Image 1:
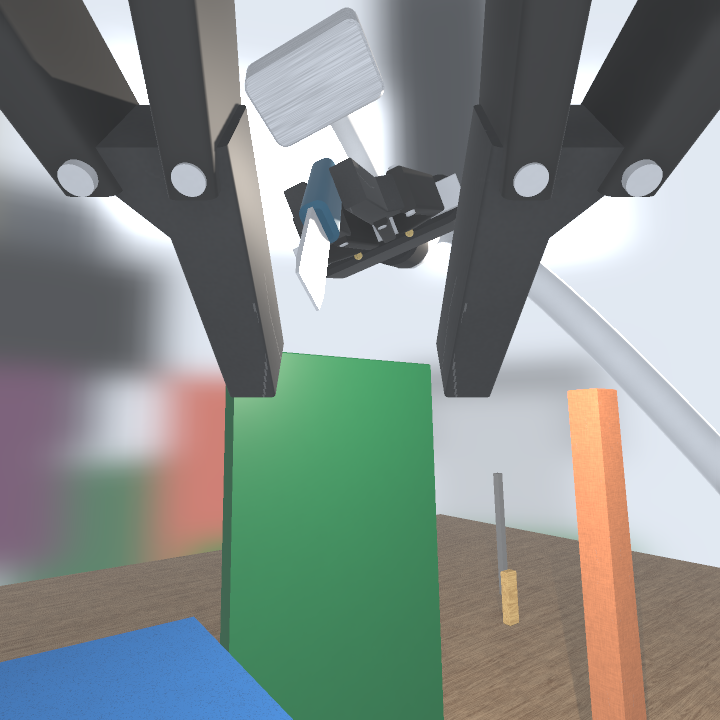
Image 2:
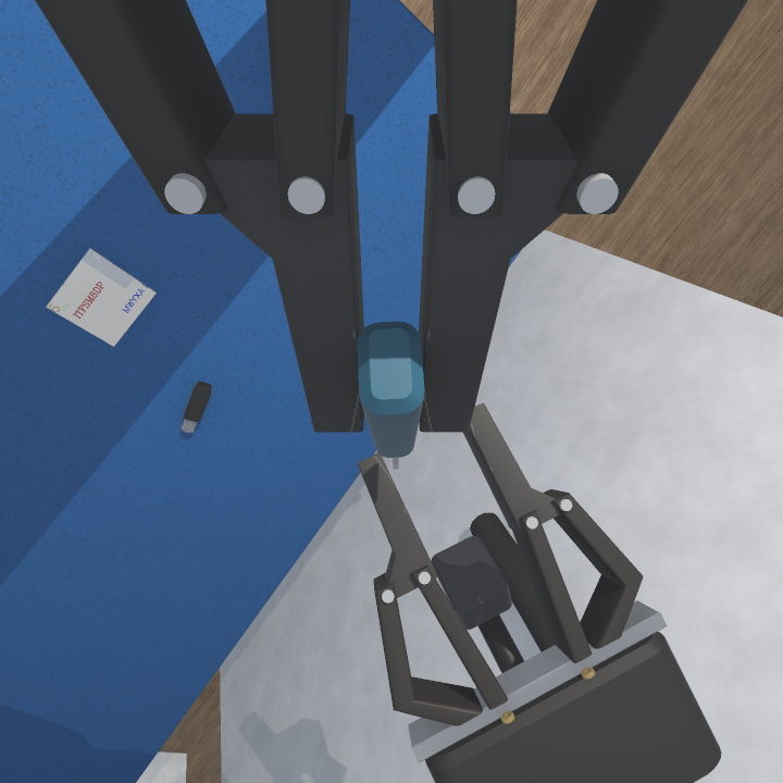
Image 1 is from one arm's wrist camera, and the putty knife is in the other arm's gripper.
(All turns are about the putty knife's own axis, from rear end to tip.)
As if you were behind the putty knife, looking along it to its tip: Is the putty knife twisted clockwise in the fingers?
no
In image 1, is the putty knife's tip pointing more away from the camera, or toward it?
toward
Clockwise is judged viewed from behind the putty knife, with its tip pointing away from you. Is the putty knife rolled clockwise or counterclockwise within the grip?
counterclockwise
